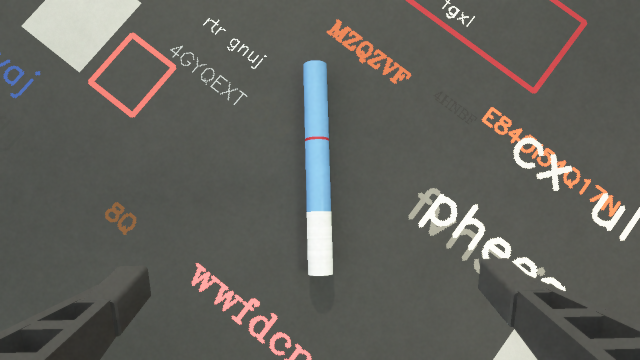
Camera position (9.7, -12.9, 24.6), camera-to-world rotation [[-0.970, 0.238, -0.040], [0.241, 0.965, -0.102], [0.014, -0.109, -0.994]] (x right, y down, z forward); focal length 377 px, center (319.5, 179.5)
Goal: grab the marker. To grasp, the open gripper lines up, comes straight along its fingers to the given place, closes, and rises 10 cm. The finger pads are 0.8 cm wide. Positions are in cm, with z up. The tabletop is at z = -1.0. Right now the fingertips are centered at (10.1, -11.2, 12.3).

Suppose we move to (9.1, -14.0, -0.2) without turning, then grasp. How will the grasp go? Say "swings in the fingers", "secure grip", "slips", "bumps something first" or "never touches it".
secure grip

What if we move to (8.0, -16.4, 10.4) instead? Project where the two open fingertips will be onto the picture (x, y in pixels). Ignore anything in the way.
(199, 126) and (470, 122)

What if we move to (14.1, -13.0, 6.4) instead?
(112, 244) and (334, 240)
